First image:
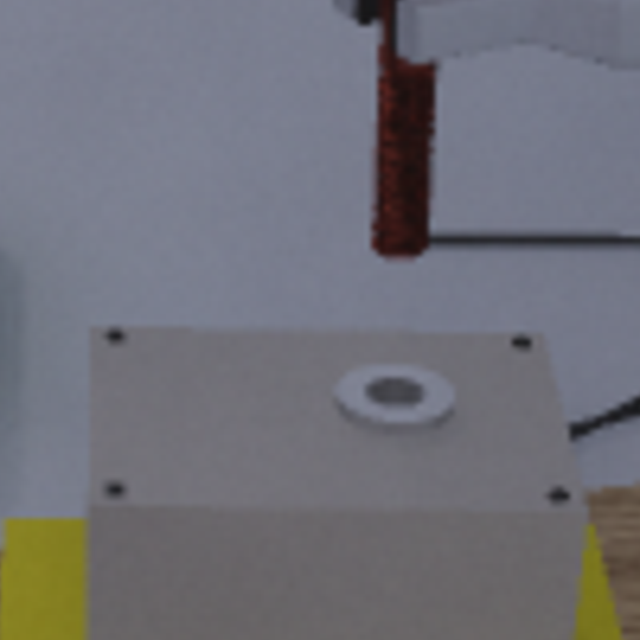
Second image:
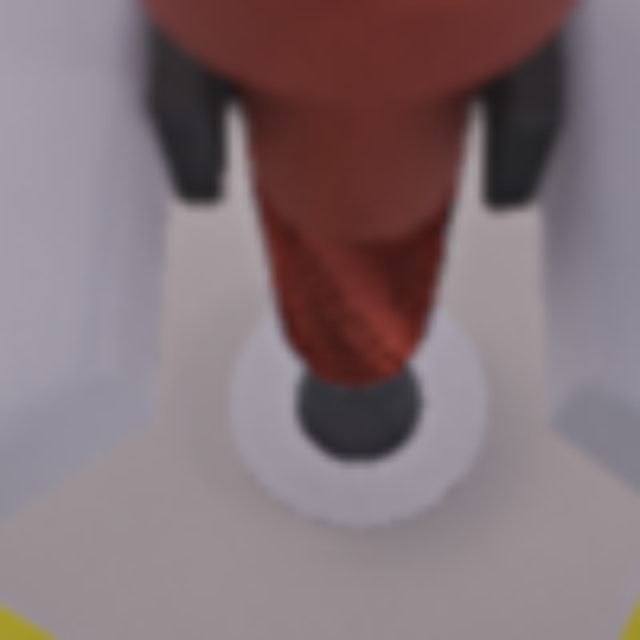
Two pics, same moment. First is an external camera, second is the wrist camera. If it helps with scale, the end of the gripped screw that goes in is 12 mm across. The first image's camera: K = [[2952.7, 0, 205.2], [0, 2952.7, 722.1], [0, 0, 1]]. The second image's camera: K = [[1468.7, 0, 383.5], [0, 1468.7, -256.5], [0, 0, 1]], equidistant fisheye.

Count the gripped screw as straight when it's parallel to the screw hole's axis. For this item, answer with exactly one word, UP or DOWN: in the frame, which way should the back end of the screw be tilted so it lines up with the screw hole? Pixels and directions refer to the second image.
DOWN

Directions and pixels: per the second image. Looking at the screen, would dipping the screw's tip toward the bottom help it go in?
No

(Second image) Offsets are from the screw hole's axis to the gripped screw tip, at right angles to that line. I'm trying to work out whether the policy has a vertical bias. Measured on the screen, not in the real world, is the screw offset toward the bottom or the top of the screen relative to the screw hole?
Top

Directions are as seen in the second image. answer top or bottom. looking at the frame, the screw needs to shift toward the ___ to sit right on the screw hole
bottom
